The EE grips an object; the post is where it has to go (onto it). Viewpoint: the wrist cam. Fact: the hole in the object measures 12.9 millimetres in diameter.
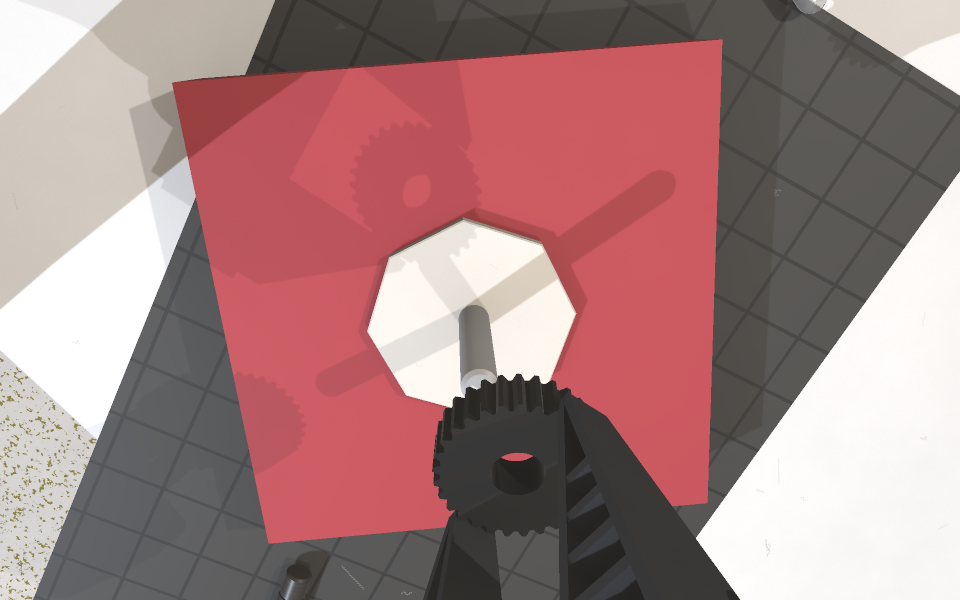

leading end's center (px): (516, 440)
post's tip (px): (479, 388)
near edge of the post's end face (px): (478, 374)
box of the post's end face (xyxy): [465, 374, 494, 401]
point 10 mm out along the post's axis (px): (481, 403)
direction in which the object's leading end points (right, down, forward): [0.00, -0.48, 0.88]
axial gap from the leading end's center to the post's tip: 40.5 mm
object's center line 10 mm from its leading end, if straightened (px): (519, 462)
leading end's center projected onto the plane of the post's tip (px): (504, 371)
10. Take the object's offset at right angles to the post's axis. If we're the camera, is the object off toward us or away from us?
toward us
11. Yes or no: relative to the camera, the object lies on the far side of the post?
No
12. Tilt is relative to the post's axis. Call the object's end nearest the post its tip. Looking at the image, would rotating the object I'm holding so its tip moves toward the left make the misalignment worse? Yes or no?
No
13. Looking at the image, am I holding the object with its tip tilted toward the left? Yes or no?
No
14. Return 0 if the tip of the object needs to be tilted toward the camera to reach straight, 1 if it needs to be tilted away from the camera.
1
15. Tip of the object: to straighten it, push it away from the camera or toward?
Away
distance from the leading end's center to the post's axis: 9.1 mm
